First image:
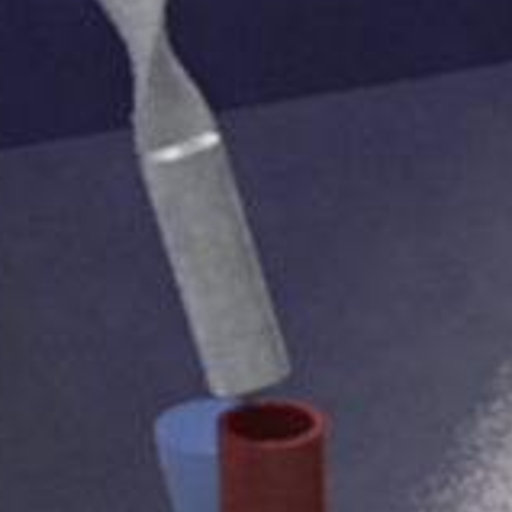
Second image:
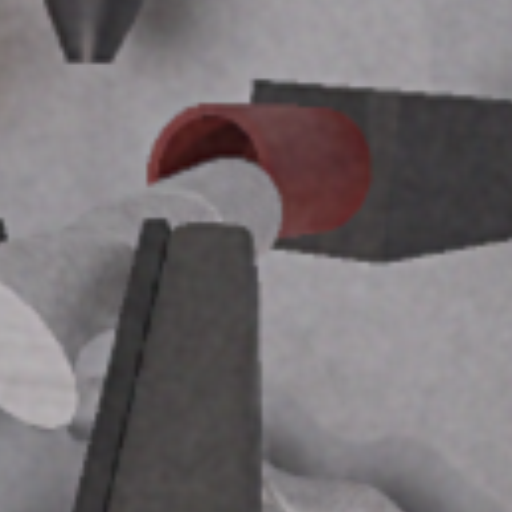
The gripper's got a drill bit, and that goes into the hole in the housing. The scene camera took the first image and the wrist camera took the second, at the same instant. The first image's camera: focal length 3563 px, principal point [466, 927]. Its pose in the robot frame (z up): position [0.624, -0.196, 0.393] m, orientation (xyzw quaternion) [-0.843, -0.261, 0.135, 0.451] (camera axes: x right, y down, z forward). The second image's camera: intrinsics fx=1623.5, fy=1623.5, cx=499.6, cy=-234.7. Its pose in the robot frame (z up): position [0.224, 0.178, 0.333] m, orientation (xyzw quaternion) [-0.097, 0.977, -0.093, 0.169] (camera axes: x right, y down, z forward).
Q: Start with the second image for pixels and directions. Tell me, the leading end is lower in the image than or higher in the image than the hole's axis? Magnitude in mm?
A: 5 mm lower
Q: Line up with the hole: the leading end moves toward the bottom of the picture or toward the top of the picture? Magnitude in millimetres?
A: 5 mm up
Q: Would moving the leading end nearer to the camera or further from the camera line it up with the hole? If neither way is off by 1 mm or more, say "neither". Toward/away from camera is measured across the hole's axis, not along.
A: Further
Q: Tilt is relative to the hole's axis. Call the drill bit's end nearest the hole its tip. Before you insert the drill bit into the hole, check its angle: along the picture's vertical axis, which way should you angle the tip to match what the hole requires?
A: Down
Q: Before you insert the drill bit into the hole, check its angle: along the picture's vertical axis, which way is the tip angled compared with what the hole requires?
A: Up
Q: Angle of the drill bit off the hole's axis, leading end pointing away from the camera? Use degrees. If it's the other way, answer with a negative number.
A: 18.0
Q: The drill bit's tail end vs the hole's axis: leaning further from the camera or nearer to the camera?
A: Nearer
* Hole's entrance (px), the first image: [270, 422]
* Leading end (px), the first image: [253, 387]
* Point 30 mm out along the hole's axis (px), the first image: [265, 241]
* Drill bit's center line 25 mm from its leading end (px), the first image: [206, 234]
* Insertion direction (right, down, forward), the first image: [-0.01, 0.83, 0.56]
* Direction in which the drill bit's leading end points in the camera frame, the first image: [0.27, 0.88, 0.40]
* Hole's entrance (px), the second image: [208, 173]
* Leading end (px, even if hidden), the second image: [229, 213]
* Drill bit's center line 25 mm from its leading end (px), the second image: [189, 236]
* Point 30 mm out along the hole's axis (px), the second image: [71, 179]
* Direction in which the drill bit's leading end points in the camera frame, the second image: [0.00, 0.17, 0.98]
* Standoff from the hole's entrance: 3 mm
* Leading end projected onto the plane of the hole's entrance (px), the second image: [241, 211]
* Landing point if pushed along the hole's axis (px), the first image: [253, 406]
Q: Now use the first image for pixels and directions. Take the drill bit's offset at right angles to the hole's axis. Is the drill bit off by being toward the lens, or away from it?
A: Away from the lens, 6 mm.
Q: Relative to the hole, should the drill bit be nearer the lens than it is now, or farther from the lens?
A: Nearer
